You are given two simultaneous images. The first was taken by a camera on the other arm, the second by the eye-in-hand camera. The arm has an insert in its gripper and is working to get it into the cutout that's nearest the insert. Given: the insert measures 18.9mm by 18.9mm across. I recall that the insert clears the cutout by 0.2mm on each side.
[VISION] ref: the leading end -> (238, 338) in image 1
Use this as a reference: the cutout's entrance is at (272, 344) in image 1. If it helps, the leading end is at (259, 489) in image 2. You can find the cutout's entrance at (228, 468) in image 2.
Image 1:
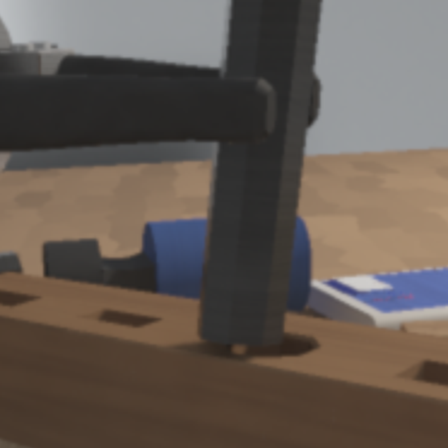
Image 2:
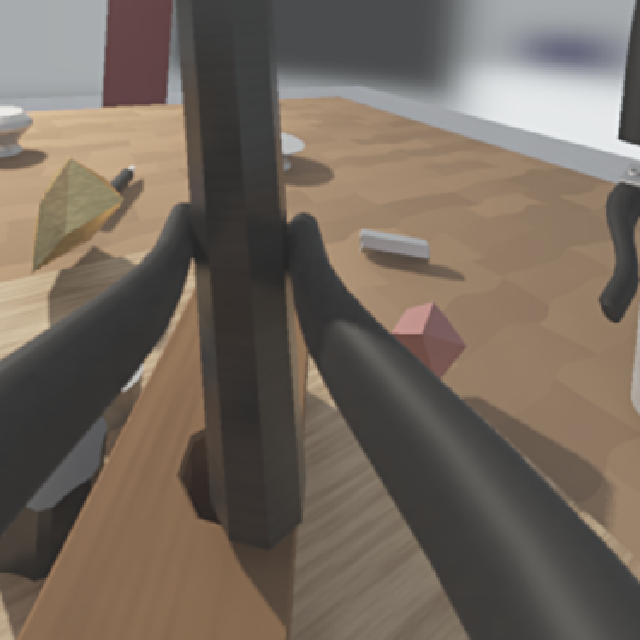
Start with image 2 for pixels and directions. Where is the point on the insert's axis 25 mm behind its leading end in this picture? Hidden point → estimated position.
(250, 370)

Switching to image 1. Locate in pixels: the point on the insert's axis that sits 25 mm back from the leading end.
(250, 227)

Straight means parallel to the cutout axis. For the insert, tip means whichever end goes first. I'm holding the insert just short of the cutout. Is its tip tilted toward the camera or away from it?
Toward the camera.

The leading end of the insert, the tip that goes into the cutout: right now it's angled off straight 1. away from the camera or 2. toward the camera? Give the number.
2

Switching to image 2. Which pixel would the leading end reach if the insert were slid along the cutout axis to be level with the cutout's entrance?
(258, 501)

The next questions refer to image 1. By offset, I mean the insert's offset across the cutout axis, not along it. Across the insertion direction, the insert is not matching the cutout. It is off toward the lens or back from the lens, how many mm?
Toward the lens, 4 mm.

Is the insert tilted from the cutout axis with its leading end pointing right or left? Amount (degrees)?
5 degrees left

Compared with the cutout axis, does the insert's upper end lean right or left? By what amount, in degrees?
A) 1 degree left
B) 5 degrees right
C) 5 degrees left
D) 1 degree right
B

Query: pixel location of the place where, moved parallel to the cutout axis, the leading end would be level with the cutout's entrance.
(238, 349)

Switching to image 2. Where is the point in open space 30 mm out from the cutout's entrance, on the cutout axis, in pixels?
(237, 338)

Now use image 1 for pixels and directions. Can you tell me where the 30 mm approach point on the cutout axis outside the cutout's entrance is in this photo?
(276, 213)

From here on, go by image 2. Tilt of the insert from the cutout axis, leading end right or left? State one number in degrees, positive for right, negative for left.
8

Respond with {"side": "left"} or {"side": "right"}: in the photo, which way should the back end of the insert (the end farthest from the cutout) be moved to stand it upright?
{"side": "right"}
